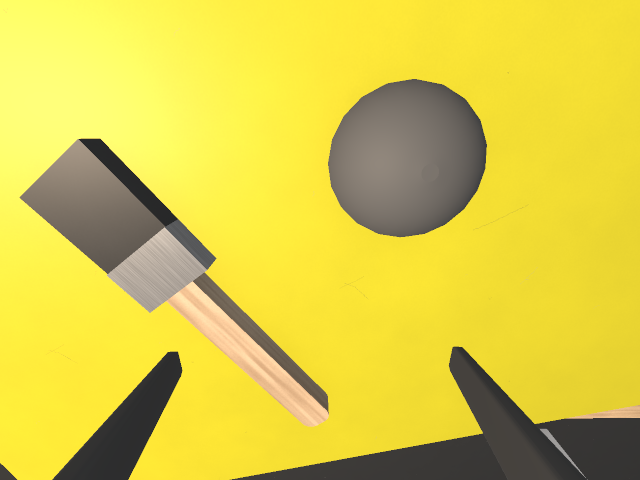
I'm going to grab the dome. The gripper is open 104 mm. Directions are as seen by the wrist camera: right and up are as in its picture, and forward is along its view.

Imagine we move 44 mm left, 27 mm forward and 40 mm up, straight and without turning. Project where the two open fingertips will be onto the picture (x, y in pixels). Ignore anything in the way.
(116, 252) and (333, 249)

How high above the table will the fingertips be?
5 mm

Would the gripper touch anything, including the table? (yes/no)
yes
